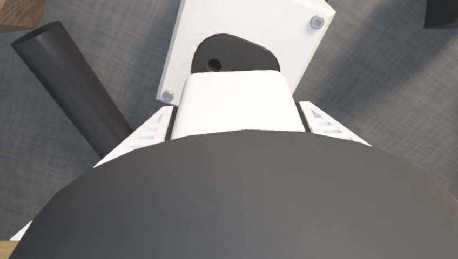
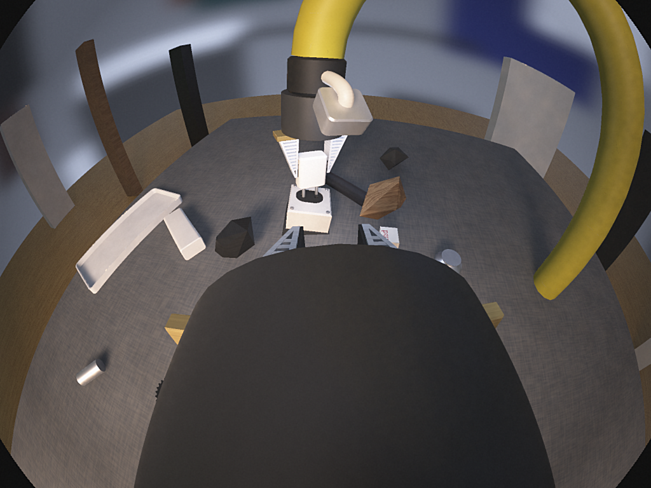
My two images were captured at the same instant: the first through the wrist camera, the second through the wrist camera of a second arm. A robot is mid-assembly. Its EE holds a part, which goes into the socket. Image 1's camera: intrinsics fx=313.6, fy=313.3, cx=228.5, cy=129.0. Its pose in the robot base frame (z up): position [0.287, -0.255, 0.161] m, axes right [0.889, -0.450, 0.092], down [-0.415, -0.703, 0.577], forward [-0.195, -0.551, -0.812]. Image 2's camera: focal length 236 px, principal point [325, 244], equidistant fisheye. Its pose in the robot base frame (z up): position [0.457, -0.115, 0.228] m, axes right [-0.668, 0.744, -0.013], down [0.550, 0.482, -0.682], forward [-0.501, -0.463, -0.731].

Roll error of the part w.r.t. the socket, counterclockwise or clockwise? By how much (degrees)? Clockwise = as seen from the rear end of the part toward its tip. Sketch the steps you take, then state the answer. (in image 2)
Across its tip, its midline runs from [302, 196] to [317, 193]
Matched to the socket, that would run from [301, 195] to [318, 195]
So it's rolled about 22° counterclockwise
So: counterclockwise, 22 degrees
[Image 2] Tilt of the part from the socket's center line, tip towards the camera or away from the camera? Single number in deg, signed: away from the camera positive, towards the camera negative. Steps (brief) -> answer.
If it were straight, the part would be seen about 55° from end-on
It's seen about 55° from end-on
Its rear end leans 55 - 55 = 0°
So: 0
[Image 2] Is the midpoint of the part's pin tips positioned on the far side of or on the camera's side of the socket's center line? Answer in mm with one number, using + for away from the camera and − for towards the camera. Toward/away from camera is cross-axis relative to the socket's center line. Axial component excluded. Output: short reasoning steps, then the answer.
Image 2: tip at [309, 195], socket at [309, 196]
Image 1: tip at [233, 74], socket at [235, 73]
Let g be the gap along the axis, d the offset away from image 2's camera, and s the offset to the right in image 2
s ≈ 0.4 mm
In image 2 it looks 1.0 mm out along the axis: 0.82 g + 0.58 d = 1.0
In image 1 it looks 0.4 mm out along the axis: 0.37 g + 0.9 d - 0.23 s = 0.4
Solving: g = 1.2 mm, d = 0.1 mm
So: 0.1
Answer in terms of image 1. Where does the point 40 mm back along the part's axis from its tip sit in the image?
[236, 125]
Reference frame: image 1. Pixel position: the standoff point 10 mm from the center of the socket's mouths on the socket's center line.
[233, 83]
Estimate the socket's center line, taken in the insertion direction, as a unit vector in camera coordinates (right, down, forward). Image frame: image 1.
[0.09, -0.52, 0.85]
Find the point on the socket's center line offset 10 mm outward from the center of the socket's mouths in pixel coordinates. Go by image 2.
[310, 190]
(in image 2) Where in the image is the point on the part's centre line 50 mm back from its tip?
[311, 163]
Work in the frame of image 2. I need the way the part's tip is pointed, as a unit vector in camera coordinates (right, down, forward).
[-0.07, 0.68, 0.73]
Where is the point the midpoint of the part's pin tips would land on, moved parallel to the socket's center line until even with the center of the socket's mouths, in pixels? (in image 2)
[309, 196]
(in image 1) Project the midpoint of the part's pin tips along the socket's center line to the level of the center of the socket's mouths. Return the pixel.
[234, 73]
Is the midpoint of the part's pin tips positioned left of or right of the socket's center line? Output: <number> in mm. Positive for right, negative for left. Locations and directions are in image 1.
-0.4
